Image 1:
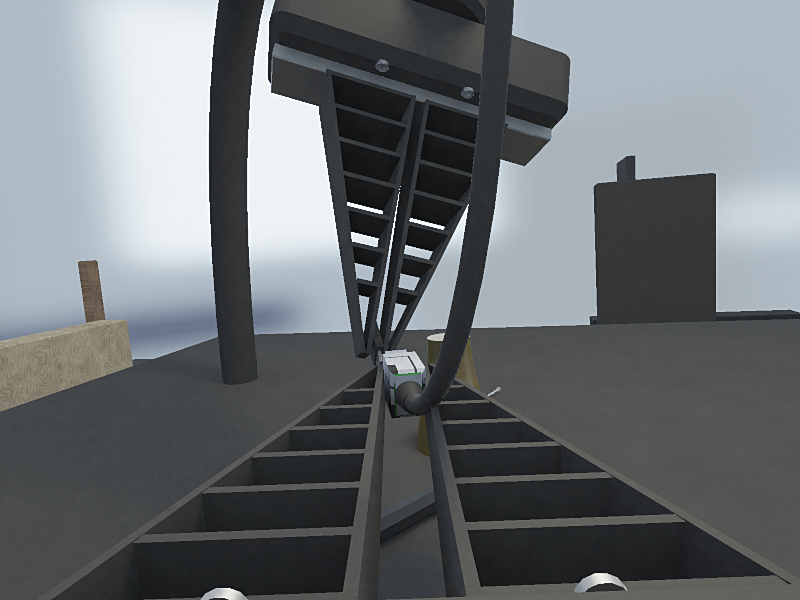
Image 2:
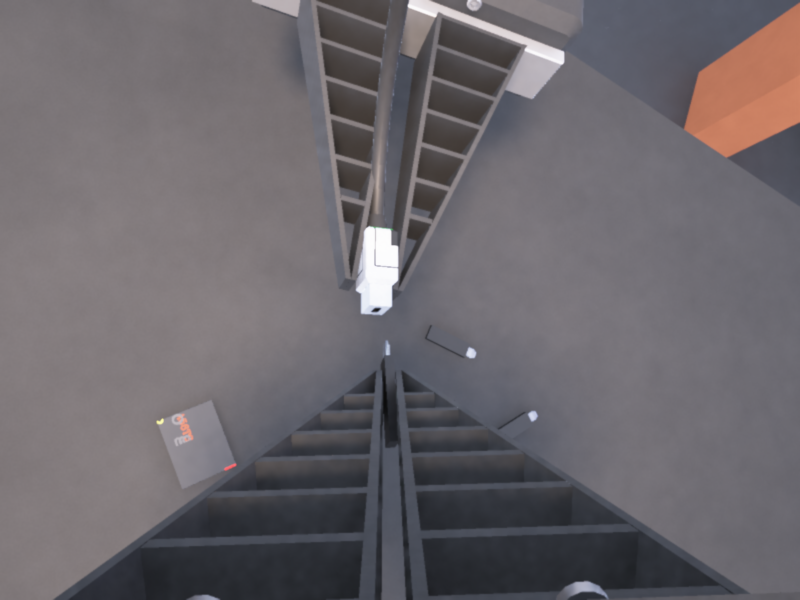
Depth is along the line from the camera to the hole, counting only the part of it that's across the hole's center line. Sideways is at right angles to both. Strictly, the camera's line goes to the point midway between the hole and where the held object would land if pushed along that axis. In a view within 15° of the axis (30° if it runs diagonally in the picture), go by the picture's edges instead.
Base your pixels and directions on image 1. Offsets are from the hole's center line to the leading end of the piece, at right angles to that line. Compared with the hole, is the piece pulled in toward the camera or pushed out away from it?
Pushed out
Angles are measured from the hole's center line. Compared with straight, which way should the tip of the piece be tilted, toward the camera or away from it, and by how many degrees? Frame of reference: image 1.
Toward the camera, 11°
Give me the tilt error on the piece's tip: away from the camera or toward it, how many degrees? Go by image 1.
Away from the camera, 11°
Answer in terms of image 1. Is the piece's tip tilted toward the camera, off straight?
No.
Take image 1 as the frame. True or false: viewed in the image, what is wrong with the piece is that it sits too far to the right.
False
